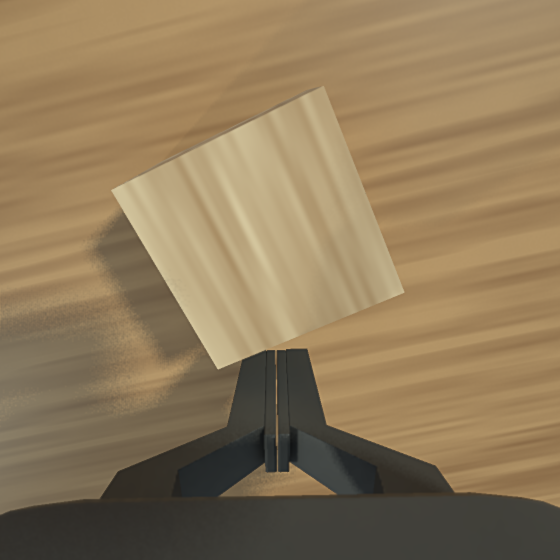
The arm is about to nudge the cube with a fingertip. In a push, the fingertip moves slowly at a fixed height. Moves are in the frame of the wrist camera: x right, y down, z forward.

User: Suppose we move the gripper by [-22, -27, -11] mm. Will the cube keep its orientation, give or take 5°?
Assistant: No.

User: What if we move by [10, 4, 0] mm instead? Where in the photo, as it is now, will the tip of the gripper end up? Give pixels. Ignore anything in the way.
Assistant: [316, 382]
